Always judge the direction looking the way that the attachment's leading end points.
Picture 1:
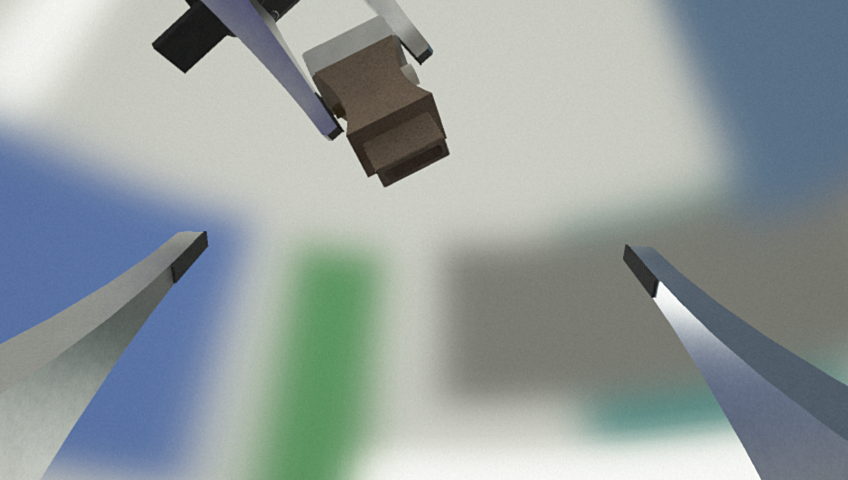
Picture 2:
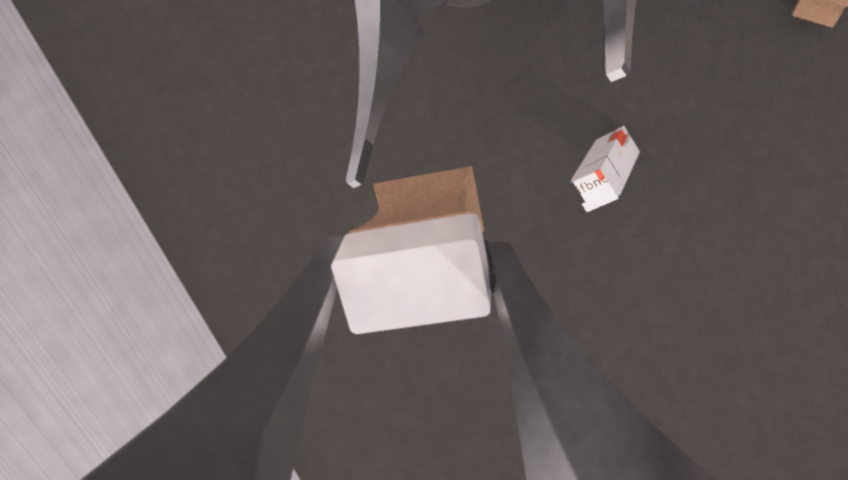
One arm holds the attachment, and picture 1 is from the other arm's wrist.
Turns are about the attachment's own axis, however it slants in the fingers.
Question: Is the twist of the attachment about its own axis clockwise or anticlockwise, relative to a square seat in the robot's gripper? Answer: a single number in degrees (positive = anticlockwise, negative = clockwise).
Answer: +14
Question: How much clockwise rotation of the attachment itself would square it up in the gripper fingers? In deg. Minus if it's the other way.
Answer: +14
